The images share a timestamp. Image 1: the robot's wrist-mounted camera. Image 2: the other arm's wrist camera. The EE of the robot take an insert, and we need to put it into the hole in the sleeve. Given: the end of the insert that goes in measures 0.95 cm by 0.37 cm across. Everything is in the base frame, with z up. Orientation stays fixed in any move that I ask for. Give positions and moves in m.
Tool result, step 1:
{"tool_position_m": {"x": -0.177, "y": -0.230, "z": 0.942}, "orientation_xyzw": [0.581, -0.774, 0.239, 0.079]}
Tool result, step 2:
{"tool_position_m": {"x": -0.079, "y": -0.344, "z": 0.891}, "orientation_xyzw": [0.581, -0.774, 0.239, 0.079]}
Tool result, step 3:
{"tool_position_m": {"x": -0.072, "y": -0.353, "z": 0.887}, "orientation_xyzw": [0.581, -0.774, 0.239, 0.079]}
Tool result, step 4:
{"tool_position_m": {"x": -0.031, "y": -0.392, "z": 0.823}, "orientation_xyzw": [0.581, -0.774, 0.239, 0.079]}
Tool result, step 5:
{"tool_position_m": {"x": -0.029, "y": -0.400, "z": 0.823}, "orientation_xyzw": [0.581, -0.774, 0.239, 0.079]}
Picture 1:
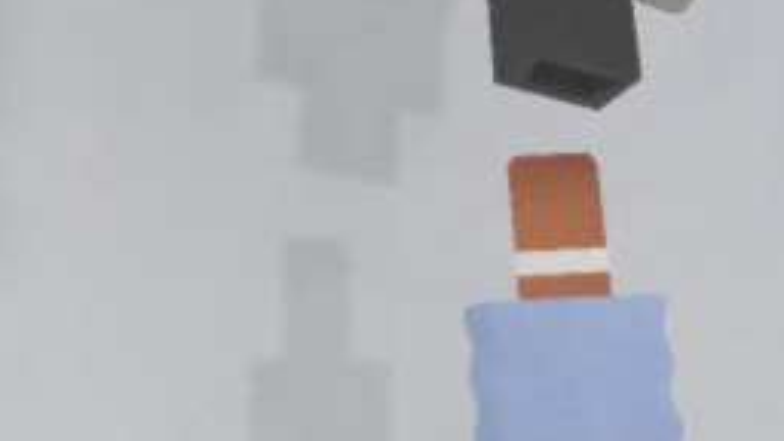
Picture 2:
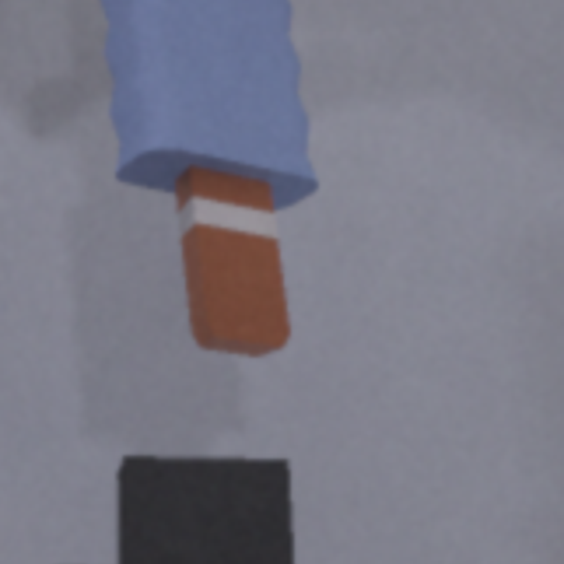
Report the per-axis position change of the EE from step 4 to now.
{"x": 0.002, "y": -0.008, "z": 0.000}
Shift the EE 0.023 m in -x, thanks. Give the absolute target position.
{"x": -0.052, "y": -0.400, "z": 0.823}
